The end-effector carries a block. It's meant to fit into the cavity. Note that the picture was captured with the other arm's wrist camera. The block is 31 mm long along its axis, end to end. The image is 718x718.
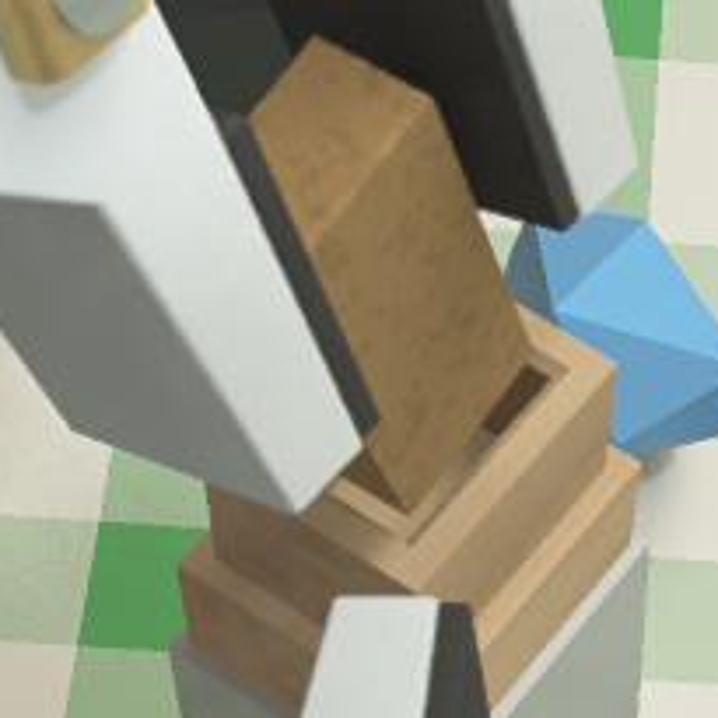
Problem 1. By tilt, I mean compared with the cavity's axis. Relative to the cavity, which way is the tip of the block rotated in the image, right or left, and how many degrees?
Right, 13 degrees
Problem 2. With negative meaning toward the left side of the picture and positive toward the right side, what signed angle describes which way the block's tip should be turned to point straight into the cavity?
-13°
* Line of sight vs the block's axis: 30 deg
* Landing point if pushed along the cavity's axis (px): (424, 454)
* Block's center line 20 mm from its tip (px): (346, 258)
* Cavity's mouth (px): (415, 408)
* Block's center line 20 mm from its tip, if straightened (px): (424, 215)
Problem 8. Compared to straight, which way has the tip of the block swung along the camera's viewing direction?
Away from the camera
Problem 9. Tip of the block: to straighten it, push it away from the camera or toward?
Toward
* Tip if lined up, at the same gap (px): (414, 361)
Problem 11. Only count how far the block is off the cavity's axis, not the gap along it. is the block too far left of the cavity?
no
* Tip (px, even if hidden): (424, 407)
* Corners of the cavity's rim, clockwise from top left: (423, 292), (552, 370), (406, 533), (271, 449)
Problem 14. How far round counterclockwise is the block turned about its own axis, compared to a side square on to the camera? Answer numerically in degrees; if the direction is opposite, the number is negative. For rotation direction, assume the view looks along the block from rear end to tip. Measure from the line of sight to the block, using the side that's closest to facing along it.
29
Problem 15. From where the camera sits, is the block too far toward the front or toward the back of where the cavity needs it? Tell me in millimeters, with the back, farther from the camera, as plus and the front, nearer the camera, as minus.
-3.9 mm
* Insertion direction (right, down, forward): [-0.15, 0.49, 0.86]
